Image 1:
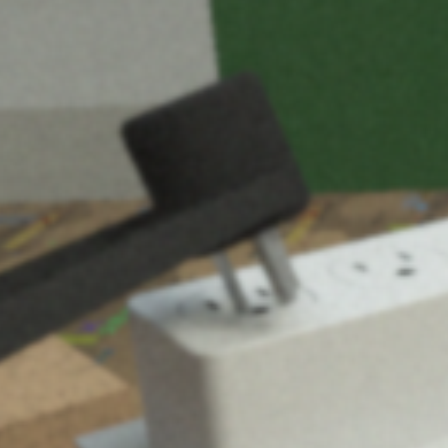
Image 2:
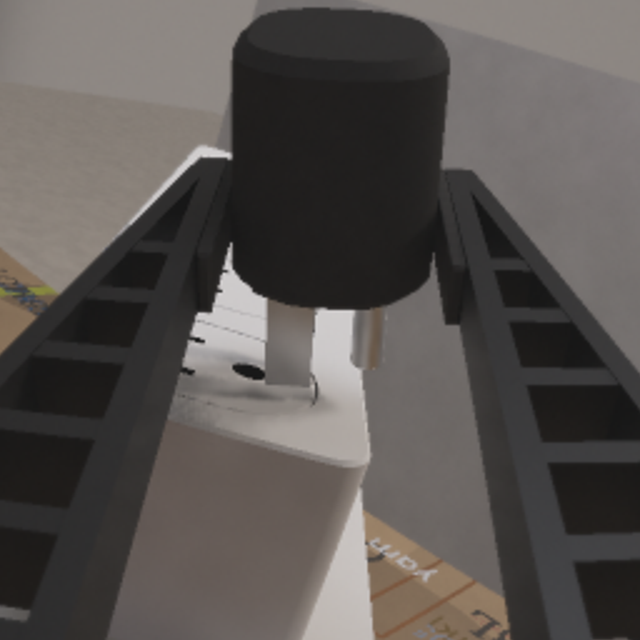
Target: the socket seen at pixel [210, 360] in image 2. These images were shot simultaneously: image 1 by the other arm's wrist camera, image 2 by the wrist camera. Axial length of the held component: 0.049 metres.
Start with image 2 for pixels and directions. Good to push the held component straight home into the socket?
No. Tilt the held component's rear end 13 degrees right and 14 degrees farther from the camera, pivoting on its lower end. Move the held component 16 mm left and 2 mm closer to the camera. Then slide it straight in.
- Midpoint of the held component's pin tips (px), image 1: (279, 302)
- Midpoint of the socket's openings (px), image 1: (247, 304)
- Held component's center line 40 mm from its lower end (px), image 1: (202, 133)
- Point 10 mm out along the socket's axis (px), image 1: (242, 262)
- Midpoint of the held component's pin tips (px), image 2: (326, 361)
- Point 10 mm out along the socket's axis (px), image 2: (228, 297)
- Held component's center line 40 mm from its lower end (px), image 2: (339, 97)
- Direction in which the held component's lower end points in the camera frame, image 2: [-0.04, 0.93, 0.36]
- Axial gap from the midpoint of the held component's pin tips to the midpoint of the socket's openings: 4 mm
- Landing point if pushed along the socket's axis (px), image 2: (317, 388)
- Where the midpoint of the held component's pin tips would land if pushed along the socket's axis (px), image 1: (281, 321)
